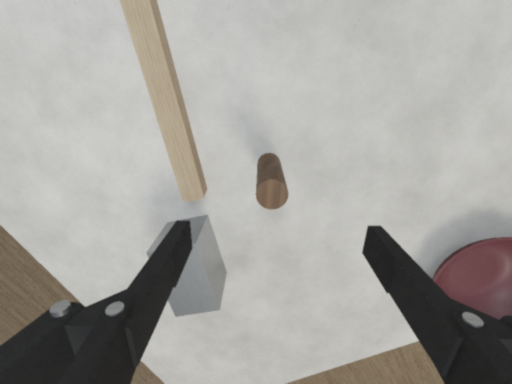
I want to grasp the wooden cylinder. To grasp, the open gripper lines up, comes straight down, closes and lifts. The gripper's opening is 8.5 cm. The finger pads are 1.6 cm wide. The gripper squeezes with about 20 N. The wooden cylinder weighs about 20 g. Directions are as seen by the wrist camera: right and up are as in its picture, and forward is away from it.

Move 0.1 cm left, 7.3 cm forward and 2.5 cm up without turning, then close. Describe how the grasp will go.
It's held firmly, and lifts cleanly.

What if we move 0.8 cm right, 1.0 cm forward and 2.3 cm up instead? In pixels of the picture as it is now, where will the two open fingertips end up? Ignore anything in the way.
(210, 187) and (371, 191)

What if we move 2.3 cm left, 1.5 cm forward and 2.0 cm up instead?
(156, 194) and (311, 198)

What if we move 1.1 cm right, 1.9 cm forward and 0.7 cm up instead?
(220, 217) and (370, 221)

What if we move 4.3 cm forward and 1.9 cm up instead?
(207, 194) and (336, 197)
